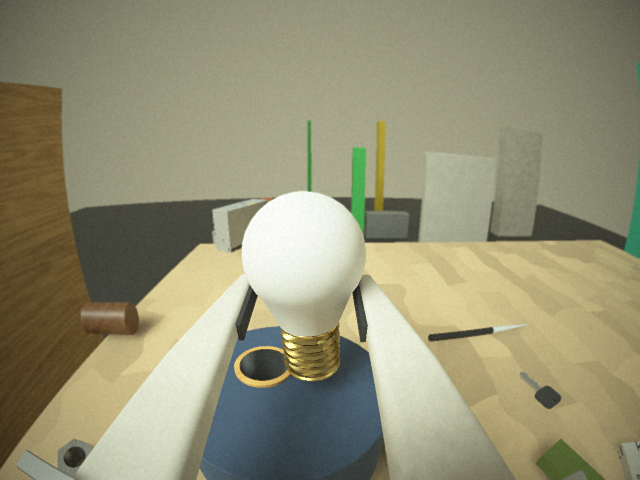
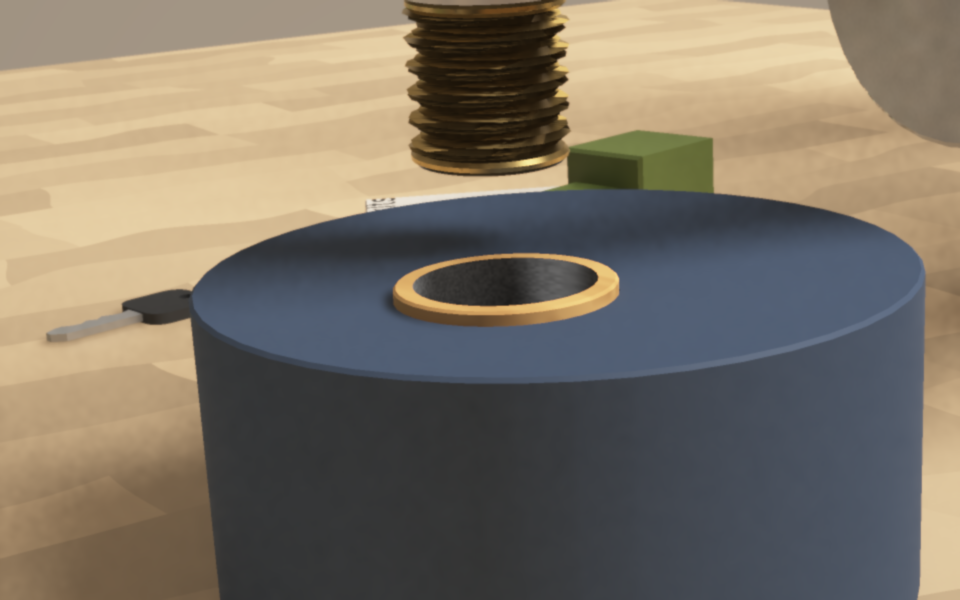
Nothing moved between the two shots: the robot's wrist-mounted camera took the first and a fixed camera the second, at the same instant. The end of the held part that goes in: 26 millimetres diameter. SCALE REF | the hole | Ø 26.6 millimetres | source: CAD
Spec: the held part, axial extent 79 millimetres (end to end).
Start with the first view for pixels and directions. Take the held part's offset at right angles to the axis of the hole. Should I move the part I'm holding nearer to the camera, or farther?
I should move it farther.

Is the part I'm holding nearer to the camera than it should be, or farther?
It's nearer than it should be.

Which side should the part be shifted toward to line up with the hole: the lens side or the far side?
the far side

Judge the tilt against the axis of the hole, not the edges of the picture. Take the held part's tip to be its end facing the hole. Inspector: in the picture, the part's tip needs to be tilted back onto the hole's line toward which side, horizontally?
Left

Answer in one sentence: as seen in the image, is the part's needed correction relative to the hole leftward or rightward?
Its needed correction is leftward.

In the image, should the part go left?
Yes

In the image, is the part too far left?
No
